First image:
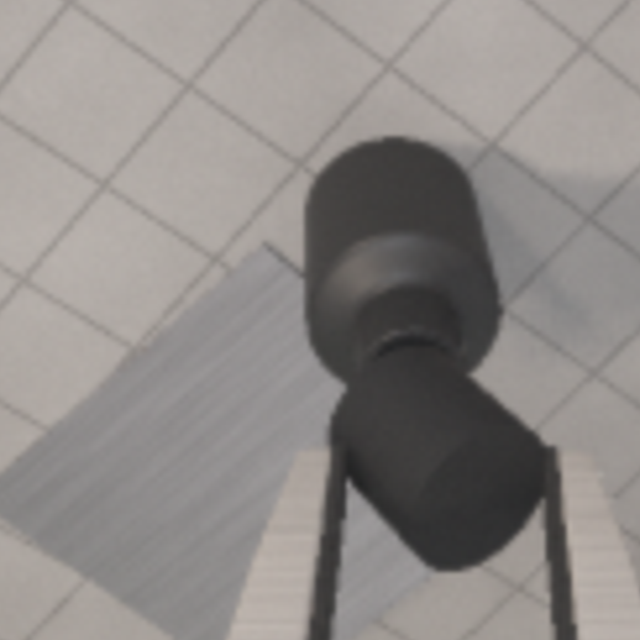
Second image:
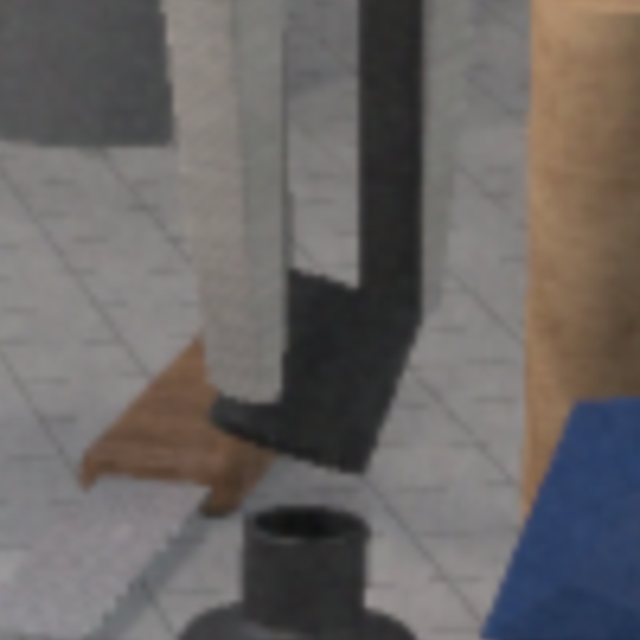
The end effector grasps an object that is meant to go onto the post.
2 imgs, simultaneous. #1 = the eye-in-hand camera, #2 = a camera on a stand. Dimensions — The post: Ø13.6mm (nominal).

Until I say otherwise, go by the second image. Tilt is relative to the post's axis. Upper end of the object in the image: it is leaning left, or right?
right
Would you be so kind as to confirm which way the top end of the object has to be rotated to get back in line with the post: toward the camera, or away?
Toward
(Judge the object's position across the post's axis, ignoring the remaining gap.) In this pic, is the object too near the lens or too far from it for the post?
Too near
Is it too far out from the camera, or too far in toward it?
Too far in toward the camera, 1.5 mm.
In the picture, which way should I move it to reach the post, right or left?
right
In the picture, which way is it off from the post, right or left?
left
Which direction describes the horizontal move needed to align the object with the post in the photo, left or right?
Right
